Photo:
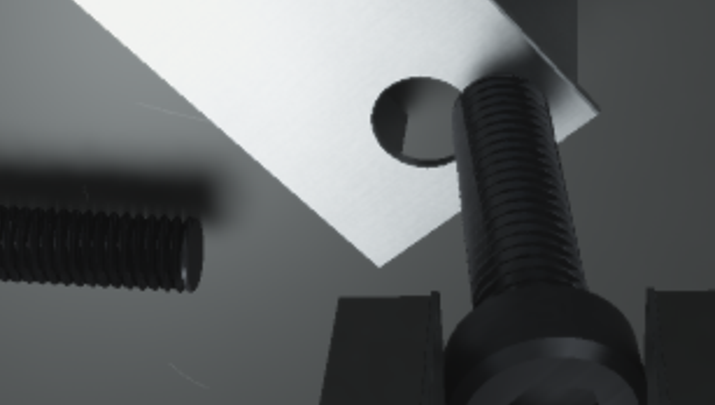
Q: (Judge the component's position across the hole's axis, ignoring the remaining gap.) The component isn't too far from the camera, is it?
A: No, it isn't.

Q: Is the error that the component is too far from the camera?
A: No

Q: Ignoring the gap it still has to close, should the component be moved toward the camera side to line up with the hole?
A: No

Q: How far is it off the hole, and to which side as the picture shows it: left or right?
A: 12 mm to the right

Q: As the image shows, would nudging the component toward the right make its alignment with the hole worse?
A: Yes

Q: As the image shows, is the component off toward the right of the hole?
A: Yes

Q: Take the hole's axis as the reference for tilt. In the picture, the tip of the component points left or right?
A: left

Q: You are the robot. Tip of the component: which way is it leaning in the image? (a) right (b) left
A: b

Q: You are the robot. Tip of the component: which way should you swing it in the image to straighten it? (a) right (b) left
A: a
